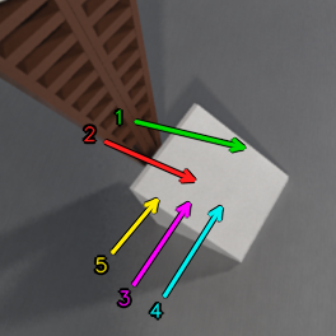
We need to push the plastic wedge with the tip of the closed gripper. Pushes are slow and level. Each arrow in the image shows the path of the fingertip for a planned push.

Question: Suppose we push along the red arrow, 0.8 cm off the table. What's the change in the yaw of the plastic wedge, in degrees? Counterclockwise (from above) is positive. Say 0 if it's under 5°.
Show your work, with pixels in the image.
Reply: The push goes from (105, 142) to (193, 179).
In the image, it goes mostly right.
The center of mass is at (208, 183). Projected to the push's height, it's at (210, 188).
The push's line passes through the center of mass.
Pushing right, through the center of mass, slides it with almost no turn.
Answer: 0
